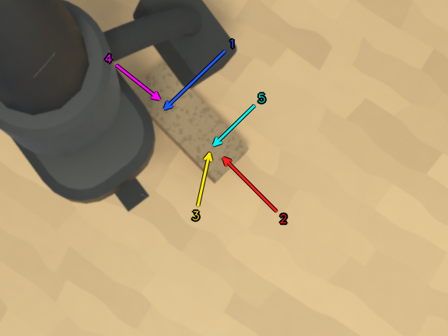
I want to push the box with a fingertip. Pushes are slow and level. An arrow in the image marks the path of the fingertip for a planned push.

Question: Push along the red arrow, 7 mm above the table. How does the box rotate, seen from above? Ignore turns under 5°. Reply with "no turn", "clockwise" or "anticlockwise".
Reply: no turn
